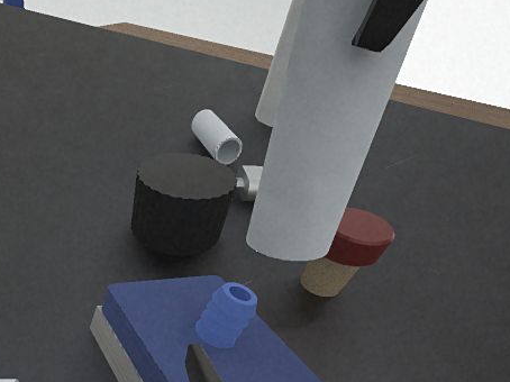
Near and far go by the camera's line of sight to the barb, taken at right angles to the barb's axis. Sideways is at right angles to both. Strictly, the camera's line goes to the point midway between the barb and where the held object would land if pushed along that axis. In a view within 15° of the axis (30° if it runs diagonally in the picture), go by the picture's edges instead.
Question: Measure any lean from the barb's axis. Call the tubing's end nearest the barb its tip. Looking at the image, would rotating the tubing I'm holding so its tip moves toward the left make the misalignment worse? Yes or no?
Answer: No
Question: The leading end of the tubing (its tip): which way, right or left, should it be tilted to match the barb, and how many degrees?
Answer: Left, 15°
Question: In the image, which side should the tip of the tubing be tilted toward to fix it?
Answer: Left
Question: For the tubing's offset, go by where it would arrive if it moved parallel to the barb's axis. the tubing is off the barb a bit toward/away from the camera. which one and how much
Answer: toward, 14.1 mm
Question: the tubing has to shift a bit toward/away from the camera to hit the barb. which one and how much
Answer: away, 14.1 mm
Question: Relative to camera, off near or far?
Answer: Near
